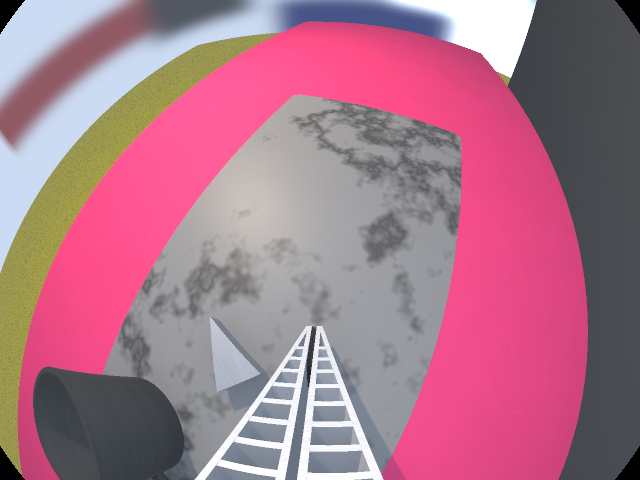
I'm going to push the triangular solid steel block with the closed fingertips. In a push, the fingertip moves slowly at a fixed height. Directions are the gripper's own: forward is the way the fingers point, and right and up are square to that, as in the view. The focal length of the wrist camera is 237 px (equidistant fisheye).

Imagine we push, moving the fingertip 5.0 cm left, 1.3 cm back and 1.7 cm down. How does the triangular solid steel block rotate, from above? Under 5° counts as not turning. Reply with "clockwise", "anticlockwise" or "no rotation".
clockwise

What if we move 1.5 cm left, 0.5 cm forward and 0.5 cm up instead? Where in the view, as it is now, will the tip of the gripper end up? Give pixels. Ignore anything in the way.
[293, 325]
